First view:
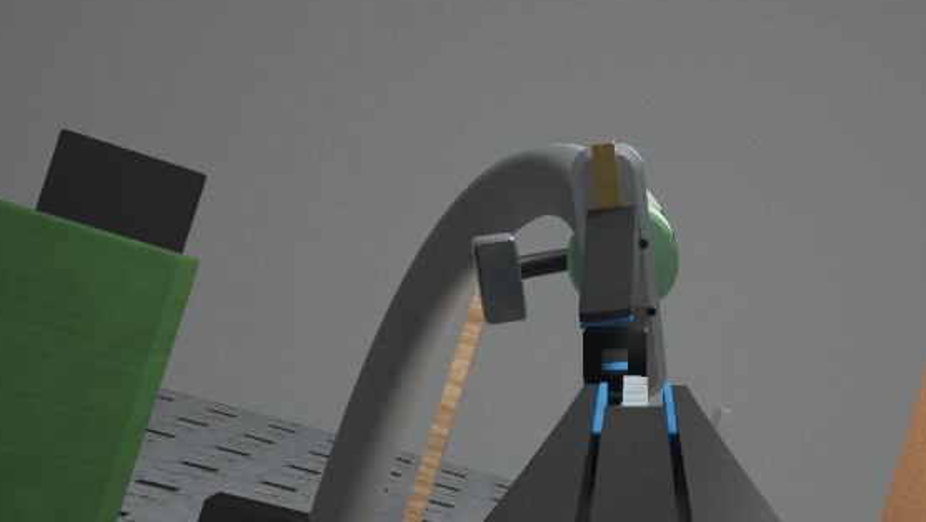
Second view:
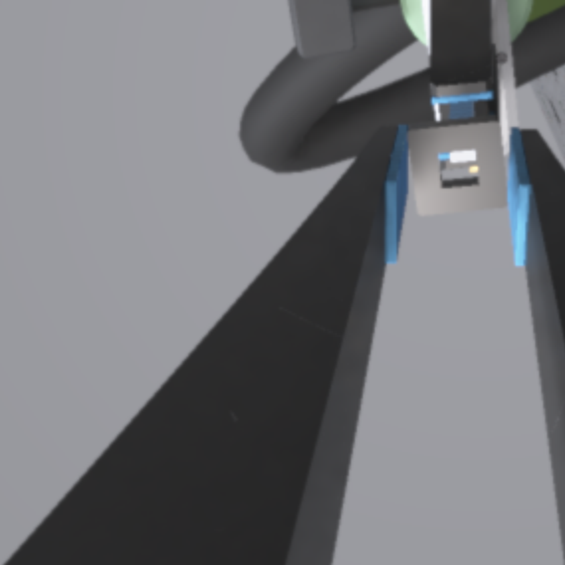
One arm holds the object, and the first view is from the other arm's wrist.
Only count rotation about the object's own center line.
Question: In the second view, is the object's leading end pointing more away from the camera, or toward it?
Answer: away

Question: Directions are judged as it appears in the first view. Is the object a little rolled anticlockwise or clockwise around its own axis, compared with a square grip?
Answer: clockwise

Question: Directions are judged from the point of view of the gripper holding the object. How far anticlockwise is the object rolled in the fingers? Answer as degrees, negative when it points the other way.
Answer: 7
